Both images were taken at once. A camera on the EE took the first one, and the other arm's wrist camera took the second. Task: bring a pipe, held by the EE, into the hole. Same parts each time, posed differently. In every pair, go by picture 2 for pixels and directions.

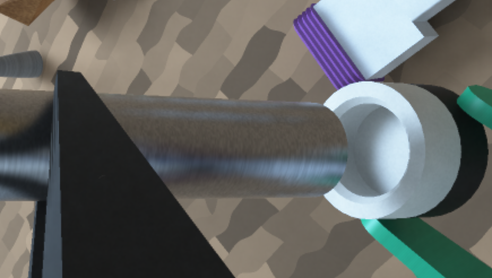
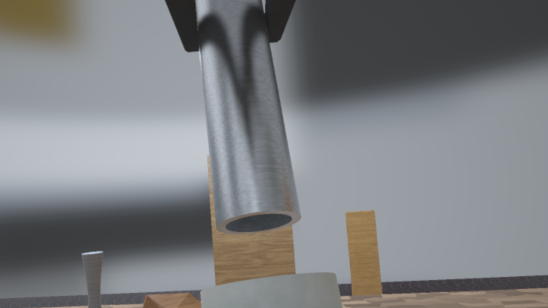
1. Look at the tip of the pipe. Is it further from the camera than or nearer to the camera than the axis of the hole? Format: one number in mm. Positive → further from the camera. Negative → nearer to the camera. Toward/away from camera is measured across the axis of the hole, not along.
0.0
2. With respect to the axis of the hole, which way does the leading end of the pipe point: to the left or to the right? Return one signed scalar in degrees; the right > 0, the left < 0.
0
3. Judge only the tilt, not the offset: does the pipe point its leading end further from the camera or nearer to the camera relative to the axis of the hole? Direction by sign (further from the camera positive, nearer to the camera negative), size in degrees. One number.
0
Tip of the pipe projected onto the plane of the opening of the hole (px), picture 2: (267, 284)

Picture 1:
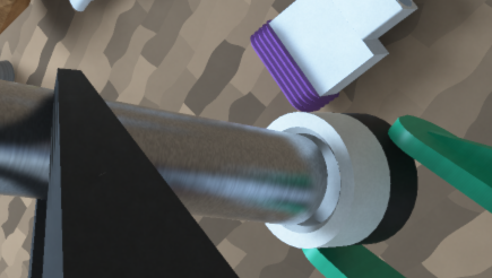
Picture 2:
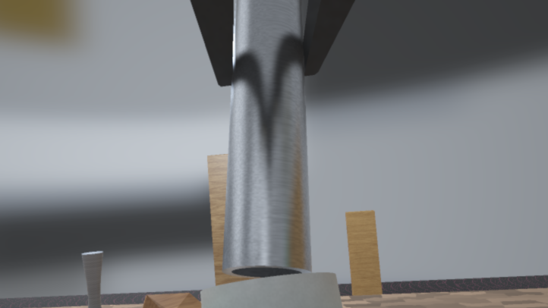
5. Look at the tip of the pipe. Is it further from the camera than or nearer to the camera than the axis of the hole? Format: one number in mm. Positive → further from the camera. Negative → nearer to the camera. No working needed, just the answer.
0.2
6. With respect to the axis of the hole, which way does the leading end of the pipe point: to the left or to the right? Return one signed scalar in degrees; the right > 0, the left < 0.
-9
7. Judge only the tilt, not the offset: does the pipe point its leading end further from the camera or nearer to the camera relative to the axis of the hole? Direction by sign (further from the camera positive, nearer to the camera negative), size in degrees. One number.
-2
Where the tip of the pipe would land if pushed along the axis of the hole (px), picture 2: (268, 284)

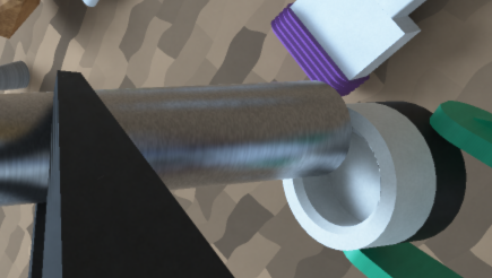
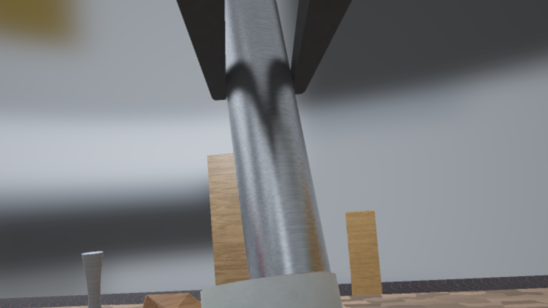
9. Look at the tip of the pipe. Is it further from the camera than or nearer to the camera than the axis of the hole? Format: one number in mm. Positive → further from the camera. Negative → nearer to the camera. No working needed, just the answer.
13.0
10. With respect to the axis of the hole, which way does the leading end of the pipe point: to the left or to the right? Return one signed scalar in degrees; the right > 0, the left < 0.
0
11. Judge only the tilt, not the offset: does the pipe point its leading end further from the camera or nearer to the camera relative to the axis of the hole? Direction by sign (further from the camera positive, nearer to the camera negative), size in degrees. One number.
0
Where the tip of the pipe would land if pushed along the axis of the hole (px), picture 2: (291, 284)

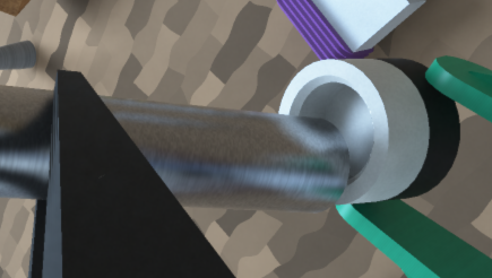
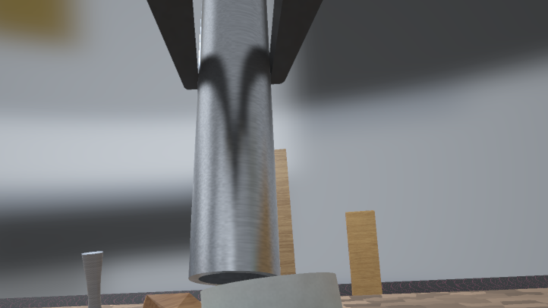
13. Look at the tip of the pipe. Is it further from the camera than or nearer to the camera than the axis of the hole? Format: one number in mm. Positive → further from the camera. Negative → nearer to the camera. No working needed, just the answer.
-3.0
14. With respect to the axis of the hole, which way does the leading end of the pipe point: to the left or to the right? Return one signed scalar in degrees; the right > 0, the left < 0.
-6
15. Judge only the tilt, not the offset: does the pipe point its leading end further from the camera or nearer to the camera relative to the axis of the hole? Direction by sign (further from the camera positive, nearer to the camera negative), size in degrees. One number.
-4
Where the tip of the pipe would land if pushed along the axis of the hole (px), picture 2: (235, 287)

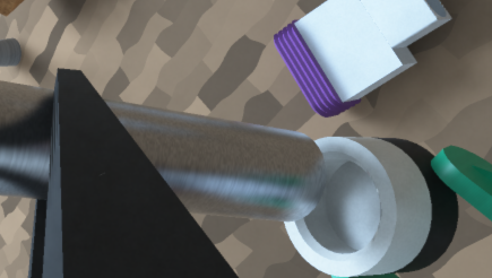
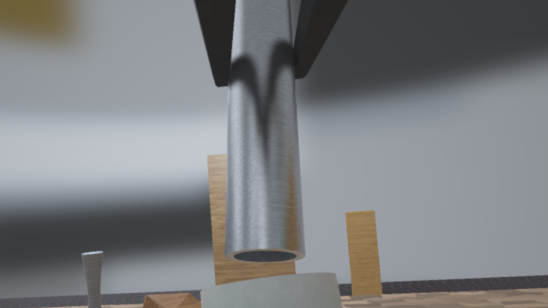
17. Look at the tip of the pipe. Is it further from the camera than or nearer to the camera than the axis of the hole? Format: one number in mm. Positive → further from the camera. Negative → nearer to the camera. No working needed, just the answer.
11.5
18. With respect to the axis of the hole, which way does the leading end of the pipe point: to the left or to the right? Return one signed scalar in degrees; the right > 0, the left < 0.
-7
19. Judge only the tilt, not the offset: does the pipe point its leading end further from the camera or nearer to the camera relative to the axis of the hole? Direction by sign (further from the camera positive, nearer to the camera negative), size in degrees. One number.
-2
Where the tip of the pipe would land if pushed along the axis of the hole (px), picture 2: (269, 286)
